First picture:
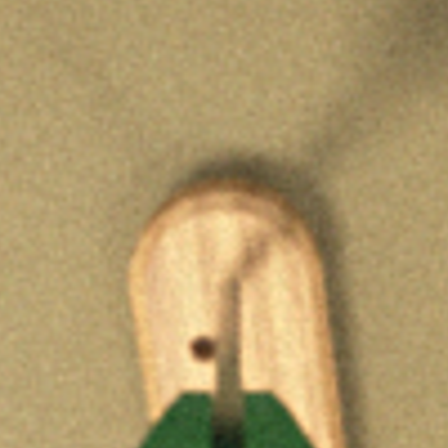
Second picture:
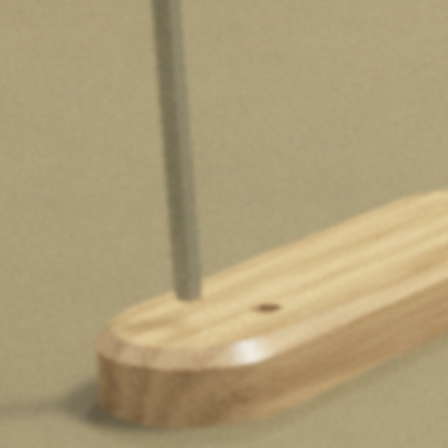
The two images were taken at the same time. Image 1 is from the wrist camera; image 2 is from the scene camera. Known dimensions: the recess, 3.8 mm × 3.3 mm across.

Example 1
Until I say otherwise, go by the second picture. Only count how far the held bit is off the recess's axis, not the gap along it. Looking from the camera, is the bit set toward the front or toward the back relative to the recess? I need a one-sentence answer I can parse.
It is set toward the front.

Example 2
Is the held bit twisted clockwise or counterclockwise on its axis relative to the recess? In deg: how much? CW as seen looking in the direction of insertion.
Can't tell exactly from this view: probably between 41° clockwise and 2° clockwise. A closer look or another angle would help.

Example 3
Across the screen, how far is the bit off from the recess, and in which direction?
8 mm to the left
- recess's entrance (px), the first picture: x=203, y=349
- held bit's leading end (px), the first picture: x=230, y=289
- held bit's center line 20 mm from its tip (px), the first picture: x=229, y=348
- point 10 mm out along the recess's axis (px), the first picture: x=202, y=379
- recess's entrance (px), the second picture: x=266, y=308
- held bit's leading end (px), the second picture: x=188, y=298
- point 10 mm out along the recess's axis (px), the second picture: x=260, y=218
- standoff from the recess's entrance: 3 mm
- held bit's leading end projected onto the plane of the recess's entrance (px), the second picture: x=190, y=321
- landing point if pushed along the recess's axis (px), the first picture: x=230, y=282
